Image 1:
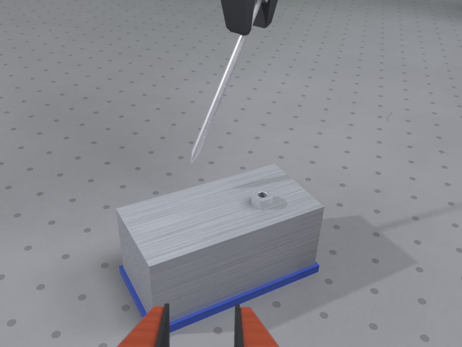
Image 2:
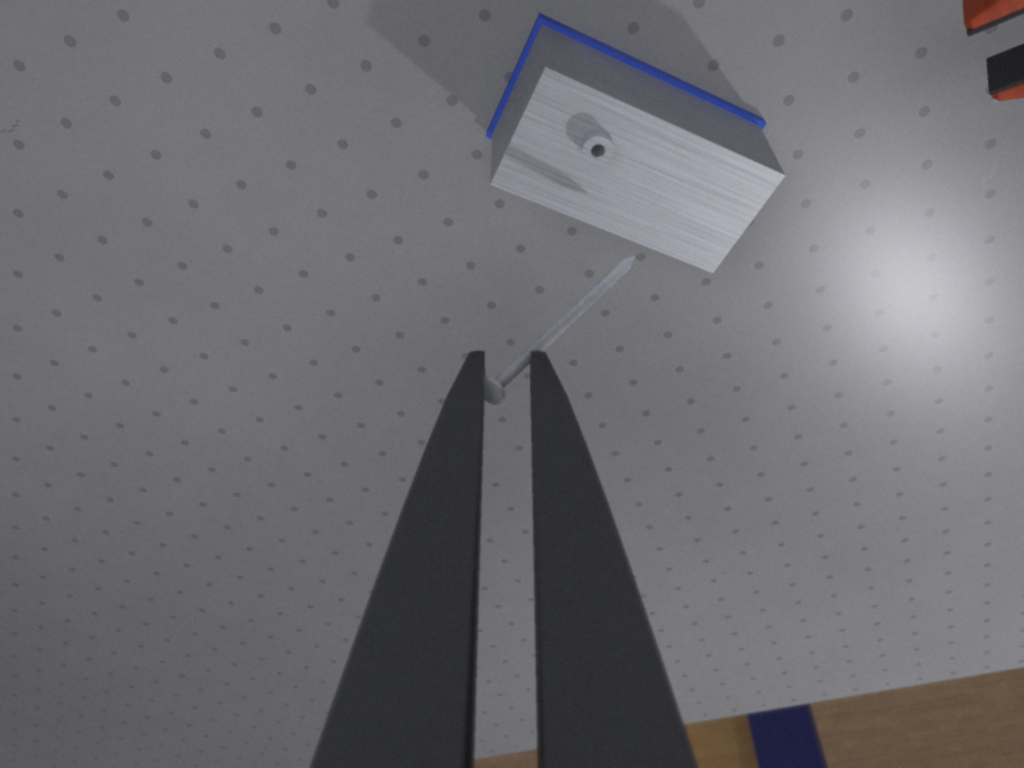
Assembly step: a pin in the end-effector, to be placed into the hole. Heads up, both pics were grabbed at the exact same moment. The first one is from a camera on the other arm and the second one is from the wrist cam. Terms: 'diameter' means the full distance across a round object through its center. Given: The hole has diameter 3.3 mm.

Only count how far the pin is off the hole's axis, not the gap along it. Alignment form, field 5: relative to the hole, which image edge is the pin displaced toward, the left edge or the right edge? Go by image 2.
Right edge

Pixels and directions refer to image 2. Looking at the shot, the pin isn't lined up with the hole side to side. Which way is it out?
Right

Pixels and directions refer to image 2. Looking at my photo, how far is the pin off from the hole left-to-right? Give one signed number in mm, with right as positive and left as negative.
+4.0 mm

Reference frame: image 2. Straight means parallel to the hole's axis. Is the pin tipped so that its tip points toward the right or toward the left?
Its tip points toward the right.

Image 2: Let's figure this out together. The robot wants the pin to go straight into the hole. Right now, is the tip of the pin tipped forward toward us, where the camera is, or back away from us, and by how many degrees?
Back away from us, 11 degrees.

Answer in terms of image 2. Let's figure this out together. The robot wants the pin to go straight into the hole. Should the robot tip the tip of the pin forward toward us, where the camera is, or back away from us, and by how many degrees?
Forward toward us, 11 degrees.

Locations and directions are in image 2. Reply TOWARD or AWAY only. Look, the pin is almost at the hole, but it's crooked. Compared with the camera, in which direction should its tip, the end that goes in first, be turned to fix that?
TOWARD

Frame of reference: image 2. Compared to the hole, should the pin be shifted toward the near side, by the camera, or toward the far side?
Toward the near side, 27.1 mm.

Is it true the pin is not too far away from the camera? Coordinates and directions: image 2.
No
